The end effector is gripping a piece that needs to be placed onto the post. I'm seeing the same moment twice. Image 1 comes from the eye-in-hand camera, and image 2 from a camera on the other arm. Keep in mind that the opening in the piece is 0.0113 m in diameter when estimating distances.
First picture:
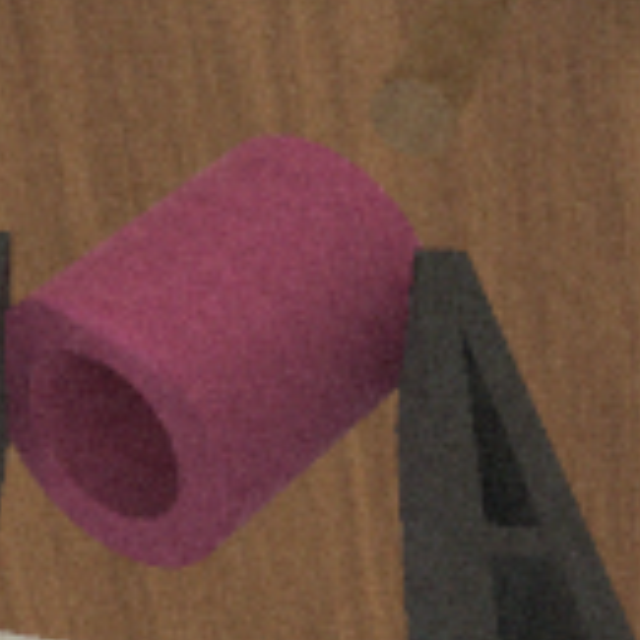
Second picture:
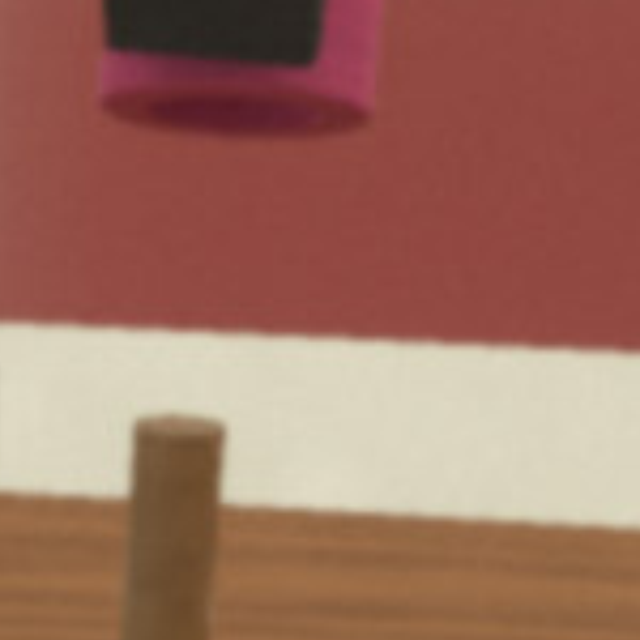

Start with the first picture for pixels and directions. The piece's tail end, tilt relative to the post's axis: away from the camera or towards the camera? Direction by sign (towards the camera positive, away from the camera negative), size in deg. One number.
-9
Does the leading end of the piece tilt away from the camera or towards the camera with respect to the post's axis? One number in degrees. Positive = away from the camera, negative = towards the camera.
-9
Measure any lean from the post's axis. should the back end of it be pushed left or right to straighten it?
right
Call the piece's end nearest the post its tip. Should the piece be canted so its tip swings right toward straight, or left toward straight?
Left
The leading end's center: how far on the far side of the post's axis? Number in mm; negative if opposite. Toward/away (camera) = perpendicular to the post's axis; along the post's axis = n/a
-2
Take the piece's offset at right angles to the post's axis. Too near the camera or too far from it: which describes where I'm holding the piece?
Too near the camera.
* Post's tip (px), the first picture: (412,117)
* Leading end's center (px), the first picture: (322,262)
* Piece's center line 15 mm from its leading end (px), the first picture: (166,386)
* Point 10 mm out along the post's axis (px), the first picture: (372,192)
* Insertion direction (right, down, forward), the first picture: [0.38, -0.48, 0.79]
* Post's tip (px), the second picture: (179,425)
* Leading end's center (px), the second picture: (233,113)
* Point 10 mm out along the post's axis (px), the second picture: (189,281)
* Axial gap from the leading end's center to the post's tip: 22 mm
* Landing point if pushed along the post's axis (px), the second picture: (211,427)
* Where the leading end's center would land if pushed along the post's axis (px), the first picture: (415,91)
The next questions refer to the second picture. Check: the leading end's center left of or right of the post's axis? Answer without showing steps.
Right
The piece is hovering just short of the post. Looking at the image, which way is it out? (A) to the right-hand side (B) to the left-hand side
A
